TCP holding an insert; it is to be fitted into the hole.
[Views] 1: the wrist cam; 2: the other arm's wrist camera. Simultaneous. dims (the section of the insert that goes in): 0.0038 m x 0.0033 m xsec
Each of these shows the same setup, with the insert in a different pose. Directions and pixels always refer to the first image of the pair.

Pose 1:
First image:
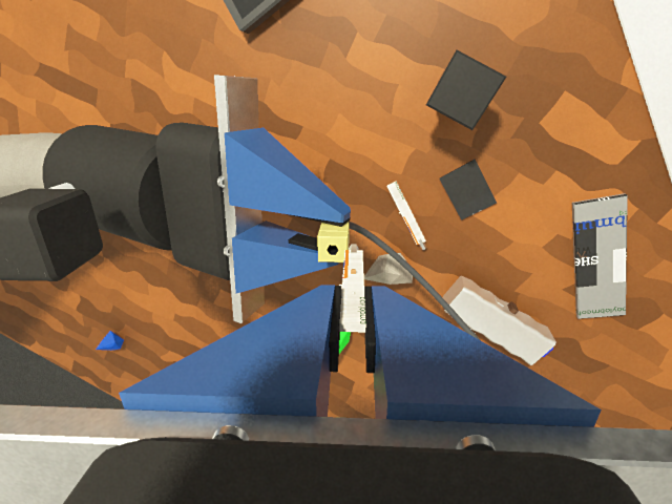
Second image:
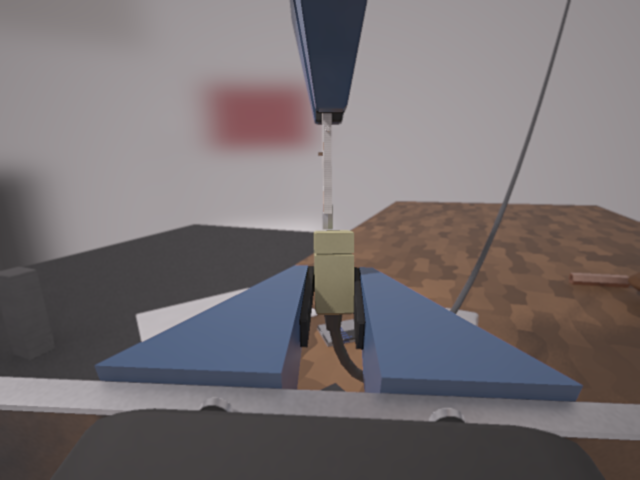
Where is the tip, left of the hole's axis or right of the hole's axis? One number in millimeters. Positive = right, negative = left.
8.1
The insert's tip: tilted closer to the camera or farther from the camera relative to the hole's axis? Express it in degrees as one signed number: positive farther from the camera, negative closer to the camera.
0
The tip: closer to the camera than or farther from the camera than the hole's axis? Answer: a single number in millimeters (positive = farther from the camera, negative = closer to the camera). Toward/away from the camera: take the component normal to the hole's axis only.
-1.9
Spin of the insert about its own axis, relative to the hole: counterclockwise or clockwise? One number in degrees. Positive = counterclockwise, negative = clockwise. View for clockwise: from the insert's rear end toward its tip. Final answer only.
0
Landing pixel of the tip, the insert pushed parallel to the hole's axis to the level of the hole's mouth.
(353, 247)
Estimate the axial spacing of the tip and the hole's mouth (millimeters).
0.2 mm

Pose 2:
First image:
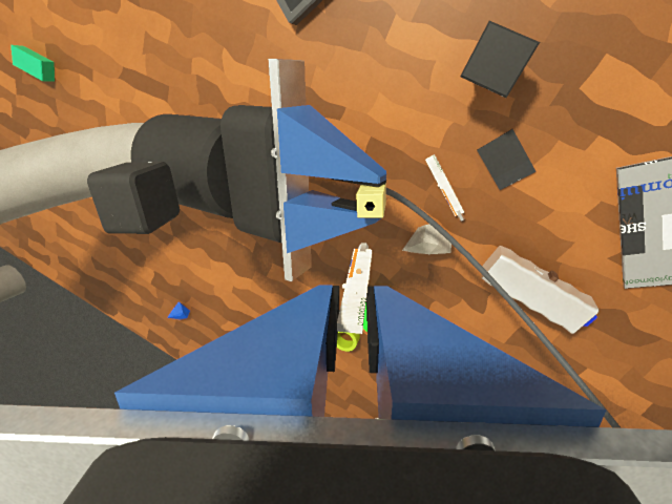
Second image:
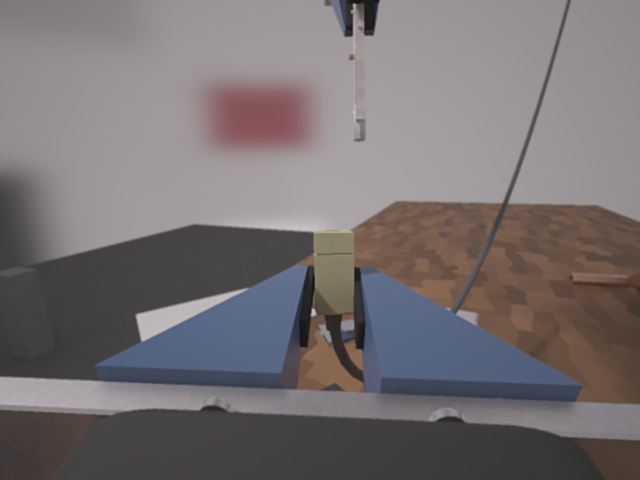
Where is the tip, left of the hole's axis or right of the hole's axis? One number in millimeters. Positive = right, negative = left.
2.4
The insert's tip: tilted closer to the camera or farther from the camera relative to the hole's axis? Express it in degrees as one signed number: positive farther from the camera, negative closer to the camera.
1
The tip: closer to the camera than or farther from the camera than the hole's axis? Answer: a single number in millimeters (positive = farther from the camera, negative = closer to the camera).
7.6
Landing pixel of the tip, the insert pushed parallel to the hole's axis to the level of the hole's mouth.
(370, 223)
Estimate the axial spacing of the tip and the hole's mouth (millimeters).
26.6 mm

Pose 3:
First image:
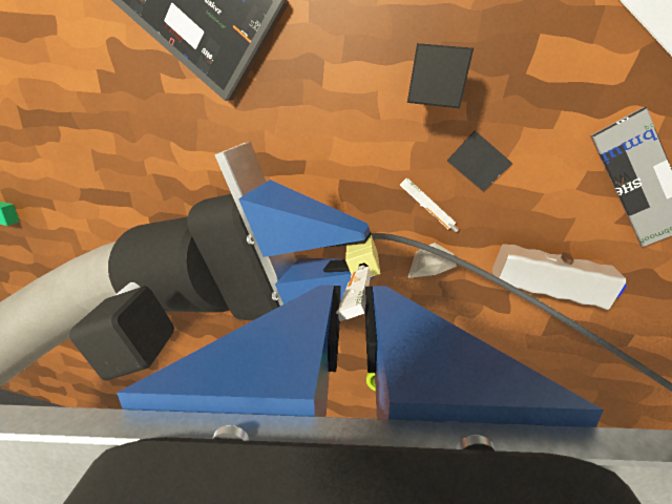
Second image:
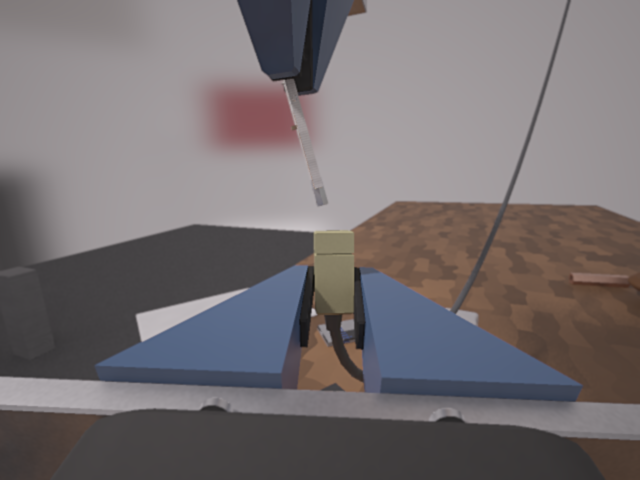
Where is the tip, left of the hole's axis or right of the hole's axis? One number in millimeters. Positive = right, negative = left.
-0.3
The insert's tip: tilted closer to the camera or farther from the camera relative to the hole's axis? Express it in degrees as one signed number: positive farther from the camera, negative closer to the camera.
15
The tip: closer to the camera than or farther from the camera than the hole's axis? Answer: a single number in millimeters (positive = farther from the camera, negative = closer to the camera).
-2.9
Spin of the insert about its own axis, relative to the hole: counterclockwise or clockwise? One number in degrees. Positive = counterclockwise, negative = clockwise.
3
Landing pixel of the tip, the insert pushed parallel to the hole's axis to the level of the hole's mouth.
(362, 261)
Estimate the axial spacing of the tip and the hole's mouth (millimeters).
7.6 mm

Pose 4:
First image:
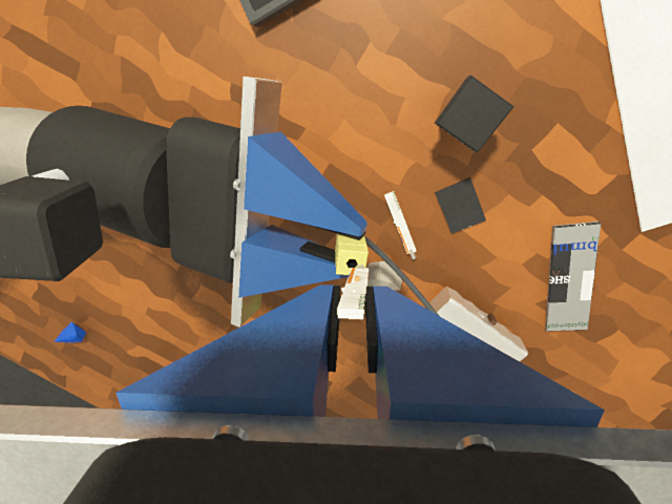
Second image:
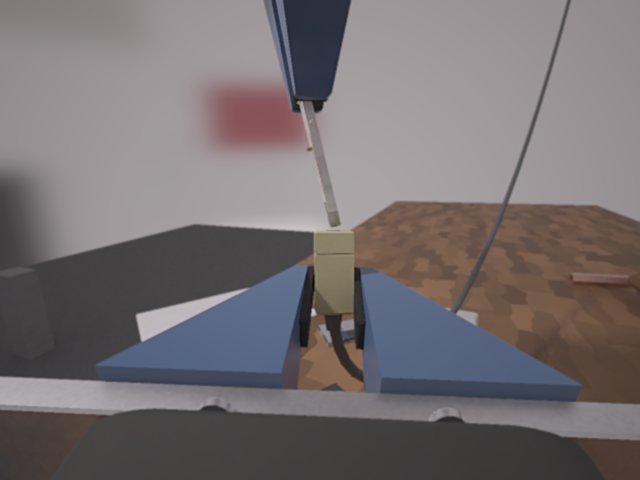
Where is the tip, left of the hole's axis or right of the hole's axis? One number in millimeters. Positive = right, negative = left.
3.2
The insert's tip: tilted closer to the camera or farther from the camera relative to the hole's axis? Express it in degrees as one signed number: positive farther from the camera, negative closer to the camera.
16
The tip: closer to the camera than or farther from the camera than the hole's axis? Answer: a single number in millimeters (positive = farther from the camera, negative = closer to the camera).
1.9
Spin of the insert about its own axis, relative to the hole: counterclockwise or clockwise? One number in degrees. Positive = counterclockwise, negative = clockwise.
6
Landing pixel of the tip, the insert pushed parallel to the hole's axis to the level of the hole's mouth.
(360, 266)
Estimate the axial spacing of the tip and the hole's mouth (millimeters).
1.4 mm
